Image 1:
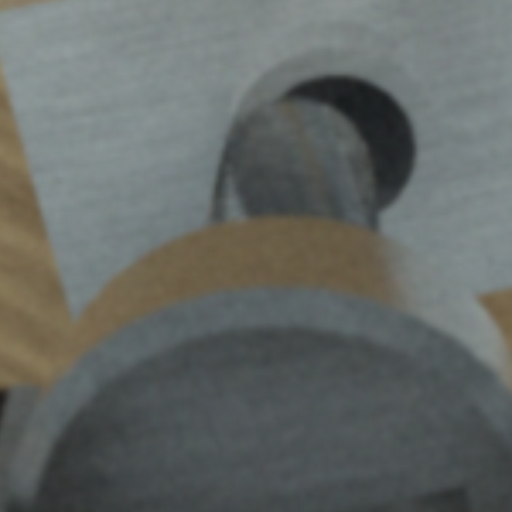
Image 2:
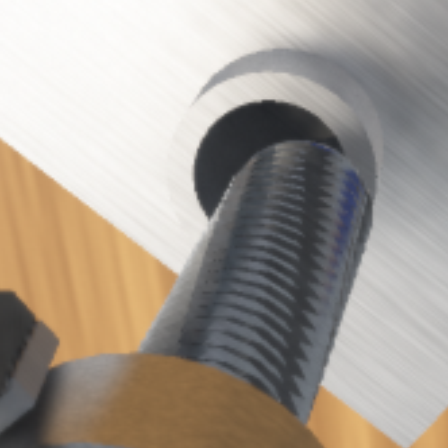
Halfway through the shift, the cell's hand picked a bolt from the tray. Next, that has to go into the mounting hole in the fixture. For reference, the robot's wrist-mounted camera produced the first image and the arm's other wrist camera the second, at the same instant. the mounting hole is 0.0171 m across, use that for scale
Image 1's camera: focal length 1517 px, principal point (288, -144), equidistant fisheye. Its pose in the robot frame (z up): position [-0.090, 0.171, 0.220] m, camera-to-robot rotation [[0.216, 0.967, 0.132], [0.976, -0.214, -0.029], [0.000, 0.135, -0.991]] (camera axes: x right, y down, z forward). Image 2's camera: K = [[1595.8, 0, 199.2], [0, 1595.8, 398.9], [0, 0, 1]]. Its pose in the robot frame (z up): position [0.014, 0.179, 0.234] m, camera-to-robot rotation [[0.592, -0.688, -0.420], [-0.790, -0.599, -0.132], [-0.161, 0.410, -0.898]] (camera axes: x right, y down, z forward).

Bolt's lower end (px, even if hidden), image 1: (294, 166)
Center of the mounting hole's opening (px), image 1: (335, 152)
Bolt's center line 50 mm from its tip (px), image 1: (288, 341)
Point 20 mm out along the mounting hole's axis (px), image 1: (342, 220)
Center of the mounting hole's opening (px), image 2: (270, 177)
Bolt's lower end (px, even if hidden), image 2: (301, 206)
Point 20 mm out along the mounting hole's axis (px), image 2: (245, 236)
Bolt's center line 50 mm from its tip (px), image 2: (206, 425)
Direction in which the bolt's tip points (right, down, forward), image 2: [0.21, -0.46, 0.86]
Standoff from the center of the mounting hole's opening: 1.7 mm
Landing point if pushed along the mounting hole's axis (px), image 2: (302, 202)
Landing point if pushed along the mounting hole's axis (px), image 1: (294, 161)
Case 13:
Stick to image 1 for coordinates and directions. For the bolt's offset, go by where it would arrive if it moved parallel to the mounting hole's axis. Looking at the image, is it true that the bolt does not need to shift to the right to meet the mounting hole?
No
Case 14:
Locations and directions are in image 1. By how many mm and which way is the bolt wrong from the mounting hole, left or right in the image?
4.4 mm left
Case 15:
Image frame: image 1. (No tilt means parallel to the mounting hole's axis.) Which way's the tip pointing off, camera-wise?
Away from the camera.
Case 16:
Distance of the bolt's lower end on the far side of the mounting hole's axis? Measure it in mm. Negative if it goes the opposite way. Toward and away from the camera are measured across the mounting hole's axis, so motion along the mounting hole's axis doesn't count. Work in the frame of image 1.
0.8
